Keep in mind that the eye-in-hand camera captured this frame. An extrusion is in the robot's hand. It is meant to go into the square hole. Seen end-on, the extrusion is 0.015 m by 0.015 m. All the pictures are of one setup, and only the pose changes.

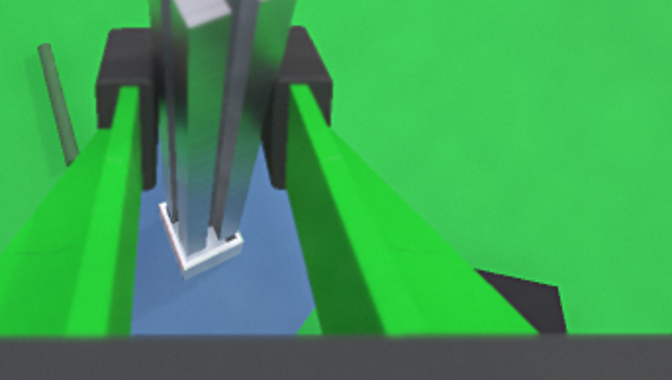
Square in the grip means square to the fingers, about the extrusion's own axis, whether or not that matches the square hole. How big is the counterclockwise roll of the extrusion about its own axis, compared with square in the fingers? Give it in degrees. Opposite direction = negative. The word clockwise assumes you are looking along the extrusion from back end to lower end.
23

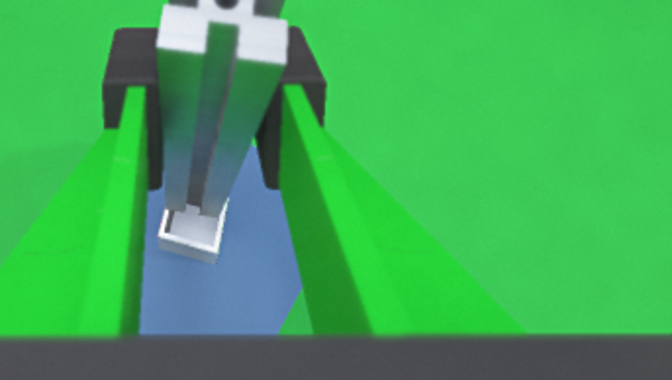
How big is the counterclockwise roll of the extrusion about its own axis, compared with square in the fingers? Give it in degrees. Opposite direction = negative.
-8

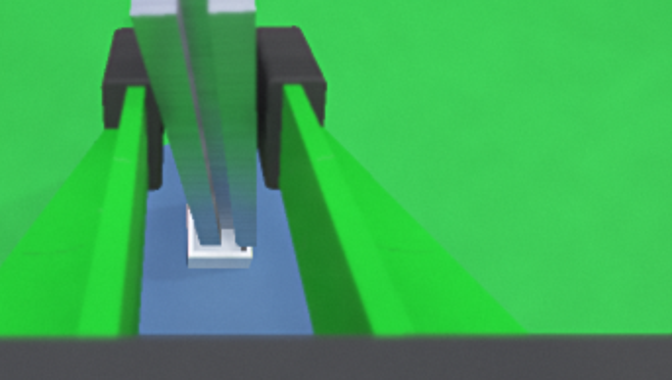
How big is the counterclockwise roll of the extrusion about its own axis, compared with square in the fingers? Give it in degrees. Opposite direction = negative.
-2

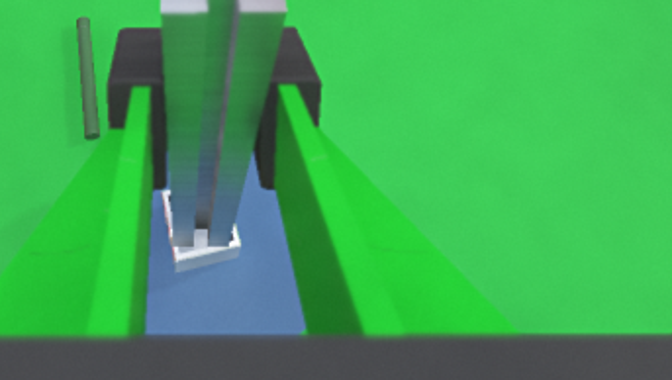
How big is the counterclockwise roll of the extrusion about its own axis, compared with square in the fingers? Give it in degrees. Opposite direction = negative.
0

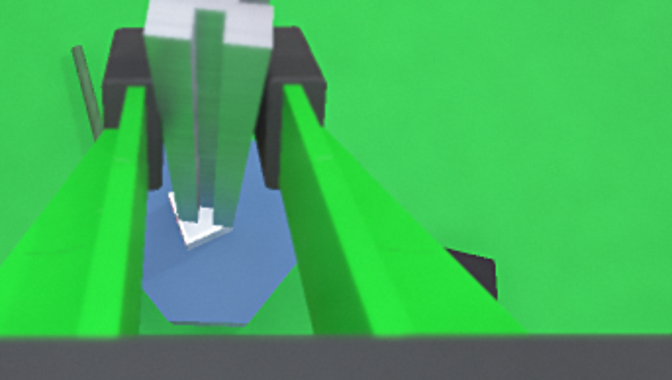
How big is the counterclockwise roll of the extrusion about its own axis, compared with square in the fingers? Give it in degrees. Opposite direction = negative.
-8

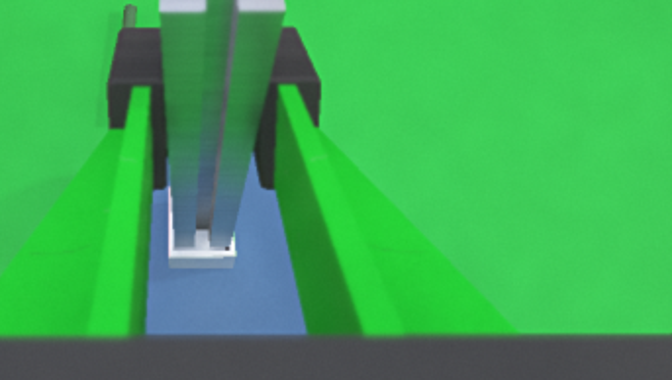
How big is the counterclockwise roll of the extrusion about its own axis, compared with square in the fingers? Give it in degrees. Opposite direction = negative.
0

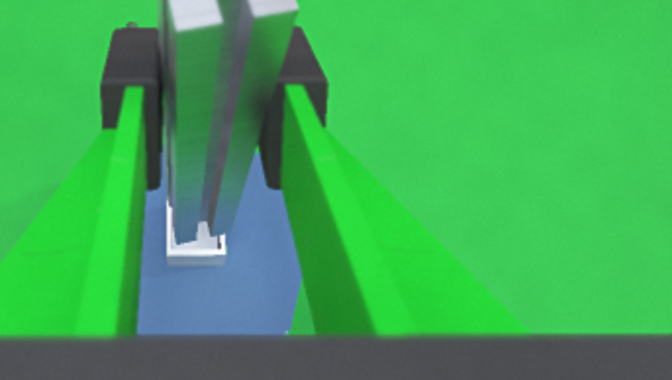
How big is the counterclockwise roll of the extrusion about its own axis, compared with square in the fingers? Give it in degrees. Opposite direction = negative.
11

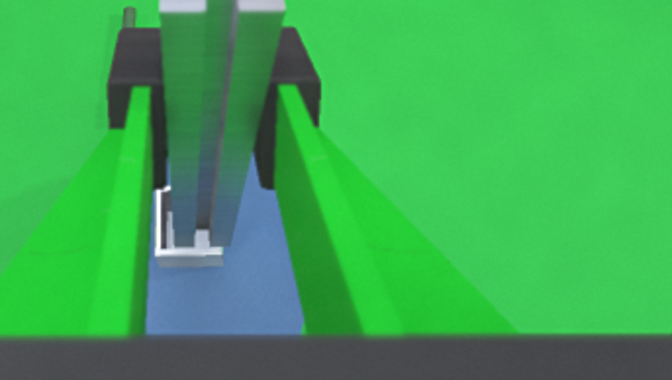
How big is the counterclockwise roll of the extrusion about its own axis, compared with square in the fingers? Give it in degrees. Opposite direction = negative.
0
